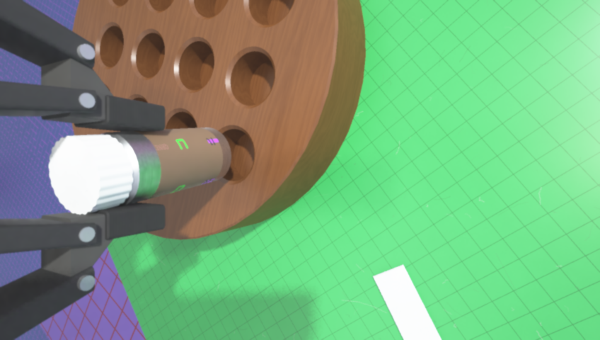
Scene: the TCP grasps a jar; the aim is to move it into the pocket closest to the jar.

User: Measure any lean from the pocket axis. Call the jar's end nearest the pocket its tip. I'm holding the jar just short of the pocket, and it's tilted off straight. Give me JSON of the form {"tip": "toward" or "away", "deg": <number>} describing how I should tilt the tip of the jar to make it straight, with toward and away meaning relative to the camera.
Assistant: {"tip": "toward", "deg": 4}
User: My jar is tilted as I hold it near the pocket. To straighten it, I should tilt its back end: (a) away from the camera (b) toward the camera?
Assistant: a
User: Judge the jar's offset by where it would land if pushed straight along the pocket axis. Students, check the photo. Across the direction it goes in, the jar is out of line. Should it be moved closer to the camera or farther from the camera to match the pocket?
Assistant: Closer
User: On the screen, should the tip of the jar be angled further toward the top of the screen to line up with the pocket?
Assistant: No
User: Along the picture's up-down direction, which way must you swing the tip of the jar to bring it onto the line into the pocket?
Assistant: Downward
